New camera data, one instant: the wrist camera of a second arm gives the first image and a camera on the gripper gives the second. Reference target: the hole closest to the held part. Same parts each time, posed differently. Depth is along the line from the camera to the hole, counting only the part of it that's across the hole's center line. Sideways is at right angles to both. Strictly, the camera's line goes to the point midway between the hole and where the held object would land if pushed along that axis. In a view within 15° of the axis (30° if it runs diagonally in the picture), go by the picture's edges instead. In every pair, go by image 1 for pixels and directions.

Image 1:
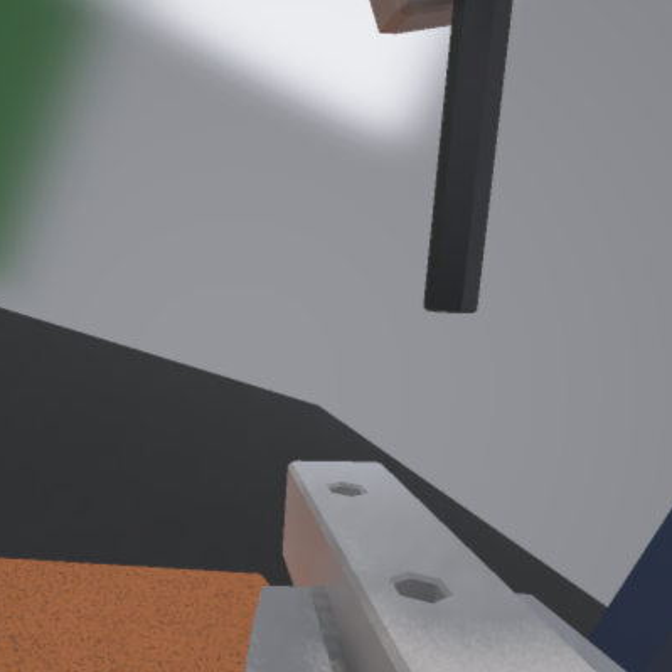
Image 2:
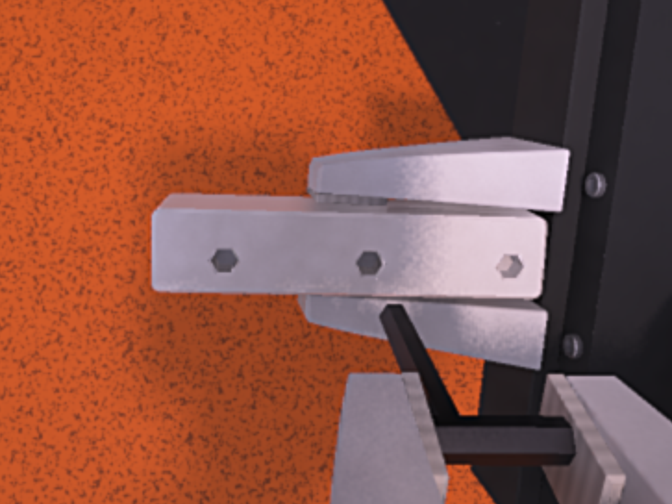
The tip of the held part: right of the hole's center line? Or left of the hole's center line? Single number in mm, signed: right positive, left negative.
0.0

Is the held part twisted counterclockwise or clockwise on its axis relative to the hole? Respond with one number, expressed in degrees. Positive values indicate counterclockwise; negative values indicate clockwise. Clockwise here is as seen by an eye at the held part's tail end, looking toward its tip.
0.0

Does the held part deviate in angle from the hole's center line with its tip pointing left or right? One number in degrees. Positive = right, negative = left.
0.0

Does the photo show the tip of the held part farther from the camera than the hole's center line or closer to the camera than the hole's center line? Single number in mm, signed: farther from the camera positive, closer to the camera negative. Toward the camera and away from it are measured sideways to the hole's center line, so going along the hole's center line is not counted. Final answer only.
0.0

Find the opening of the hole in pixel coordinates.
(419, 586)

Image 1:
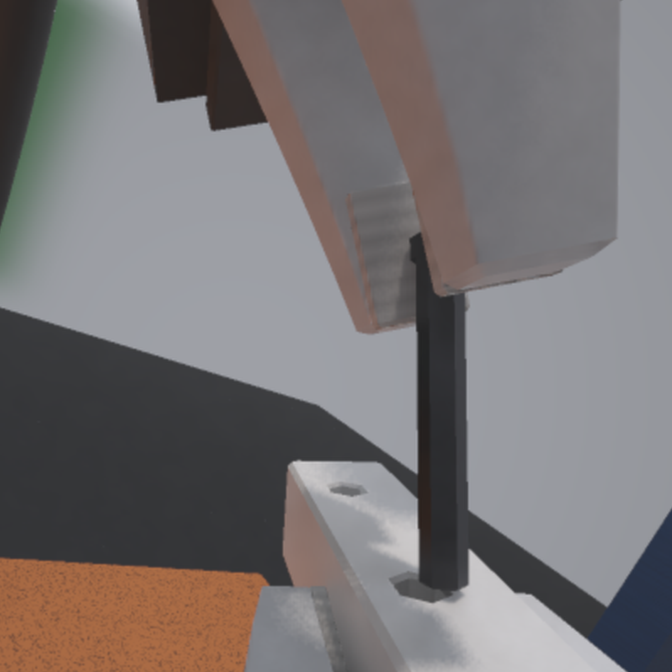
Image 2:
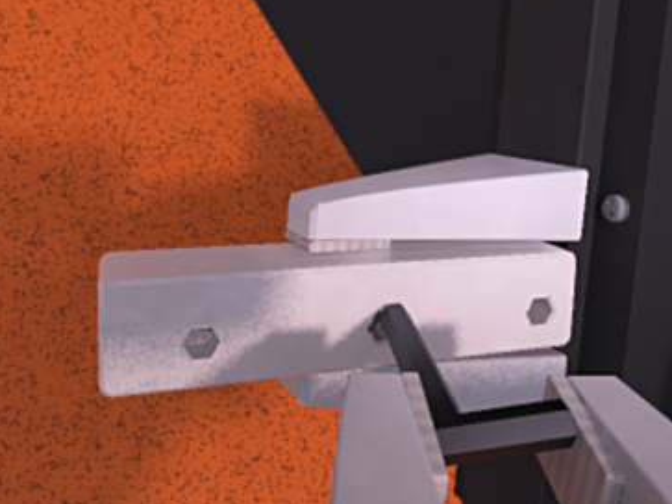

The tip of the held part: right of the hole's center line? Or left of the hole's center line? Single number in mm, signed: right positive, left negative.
+2.2

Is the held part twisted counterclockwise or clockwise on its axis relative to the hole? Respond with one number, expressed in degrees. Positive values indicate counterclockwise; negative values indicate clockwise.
+8.8

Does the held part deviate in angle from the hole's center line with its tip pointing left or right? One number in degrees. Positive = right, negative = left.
+6.6

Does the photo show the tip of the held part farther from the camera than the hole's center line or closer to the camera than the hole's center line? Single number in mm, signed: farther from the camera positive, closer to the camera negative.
-0.1

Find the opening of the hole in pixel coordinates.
(419, 586)

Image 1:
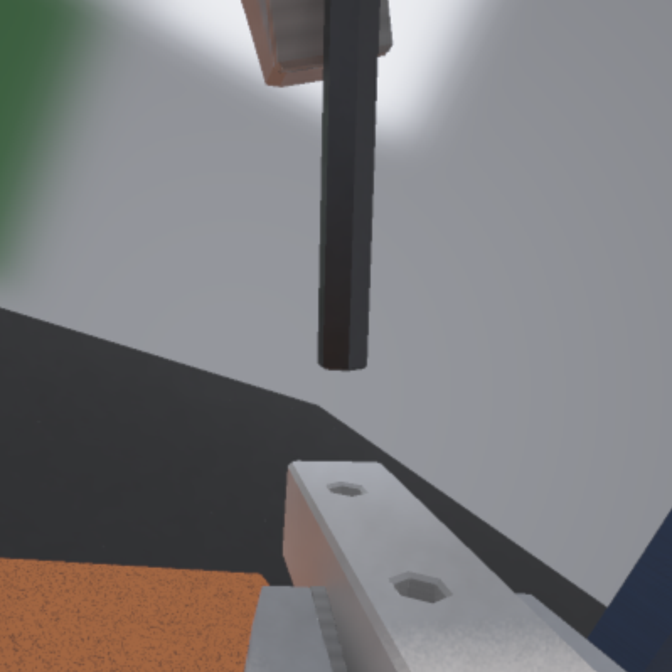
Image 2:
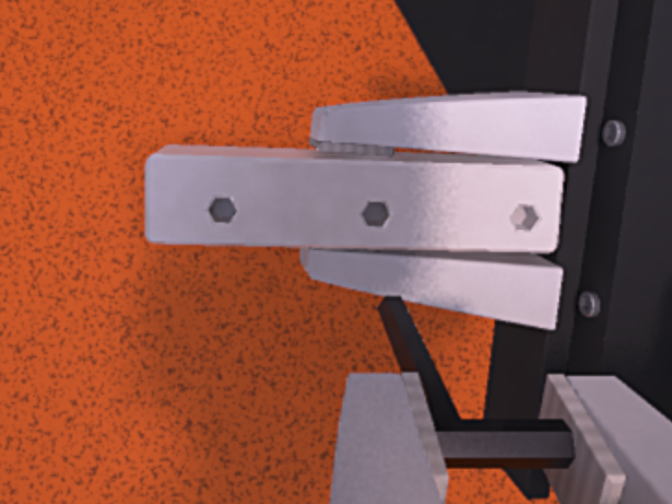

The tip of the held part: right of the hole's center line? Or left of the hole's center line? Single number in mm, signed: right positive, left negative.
-9.1

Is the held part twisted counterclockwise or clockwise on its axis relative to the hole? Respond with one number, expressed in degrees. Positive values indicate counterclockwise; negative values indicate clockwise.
0.0

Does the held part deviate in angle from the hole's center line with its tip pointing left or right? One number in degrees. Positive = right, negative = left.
+2.6

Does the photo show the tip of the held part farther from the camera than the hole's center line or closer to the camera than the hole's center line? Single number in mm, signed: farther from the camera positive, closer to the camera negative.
-3.0

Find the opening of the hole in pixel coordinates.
(419, 586)
